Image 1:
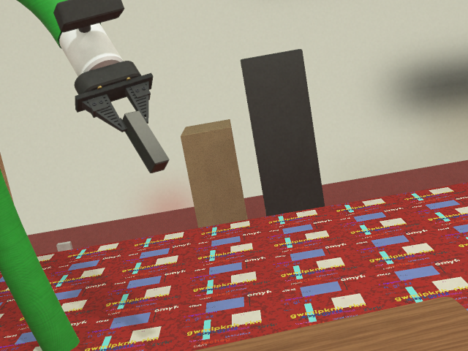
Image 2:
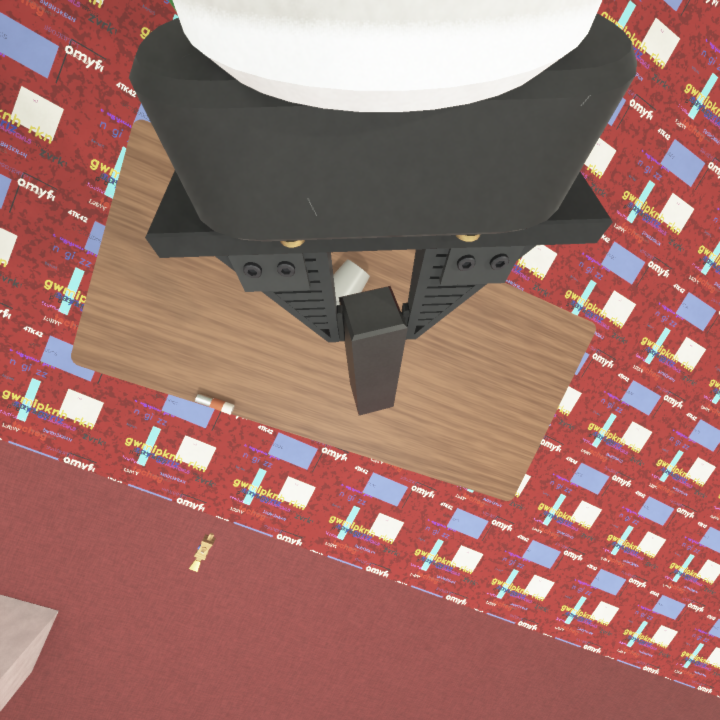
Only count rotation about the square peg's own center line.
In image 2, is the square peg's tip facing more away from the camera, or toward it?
Away
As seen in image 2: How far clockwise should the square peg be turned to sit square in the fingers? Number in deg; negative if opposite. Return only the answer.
13
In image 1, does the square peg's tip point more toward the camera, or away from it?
Toward
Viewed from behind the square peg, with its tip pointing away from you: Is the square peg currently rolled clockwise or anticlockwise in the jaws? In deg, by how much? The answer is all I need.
Anticlockwise, 13°
